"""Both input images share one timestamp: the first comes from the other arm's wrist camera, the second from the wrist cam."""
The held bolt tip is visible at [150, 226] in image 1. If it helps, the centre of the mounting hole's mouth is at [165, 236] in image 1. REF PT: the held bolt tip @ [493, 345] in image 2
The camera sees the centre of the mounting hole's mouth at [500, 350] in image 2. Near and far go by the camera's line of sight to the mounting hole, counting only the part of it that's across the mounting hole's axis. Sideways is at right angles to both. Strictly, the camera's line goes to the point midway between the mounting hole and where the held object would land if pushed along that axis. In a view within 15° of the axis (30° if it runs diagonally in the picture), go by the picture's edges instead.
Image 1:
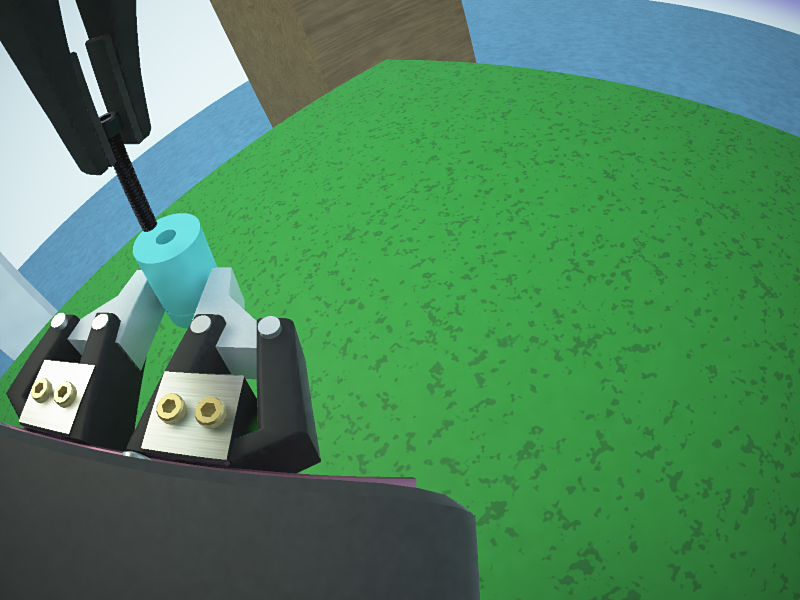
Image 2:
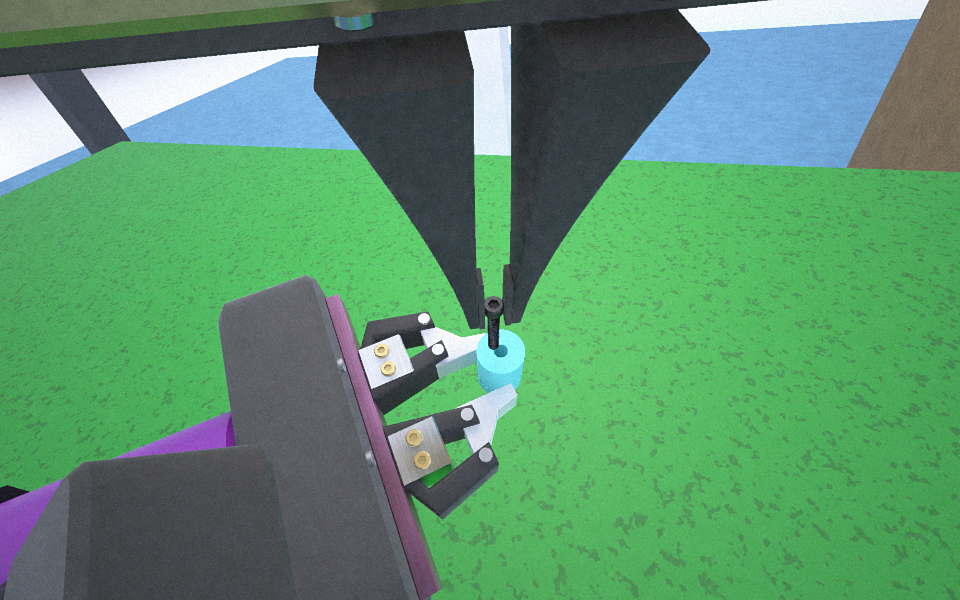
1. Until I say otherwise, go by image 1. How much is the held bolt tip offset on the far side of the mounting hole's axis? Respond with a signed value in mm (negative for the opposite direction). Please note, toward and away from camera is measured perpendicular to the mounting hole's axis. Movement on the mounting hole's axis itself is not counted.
-1.4
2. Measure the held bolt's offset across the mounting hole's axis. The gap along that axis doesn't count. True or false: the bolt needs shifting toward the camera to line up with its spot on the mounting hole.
False
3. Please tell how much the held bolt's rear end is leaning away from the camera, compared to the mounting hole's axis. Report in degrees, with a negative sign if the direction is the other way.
0
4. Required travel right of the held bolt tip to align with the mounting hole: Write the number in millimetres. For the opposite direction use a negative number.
2.3
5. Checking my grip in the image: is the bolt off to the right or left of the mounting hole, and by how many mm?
Left, 2.3 mm
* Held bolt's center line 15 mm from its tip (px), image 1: [124, 170]
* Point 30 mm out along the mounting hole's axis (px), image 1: [119, 122]
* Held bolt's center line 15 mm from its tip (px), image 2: [493, 324]
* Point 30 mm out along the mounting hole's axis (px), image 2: [503, 308]
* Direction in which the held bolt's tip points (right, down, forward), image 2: [0.03, 0.53, 0.85]
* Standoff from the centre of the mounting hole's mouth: 5.4 mm
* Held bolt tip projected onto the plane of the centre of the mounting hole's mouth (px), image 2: [493, 351]
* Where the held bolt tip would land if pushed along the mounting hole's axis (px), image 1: [158, 244]
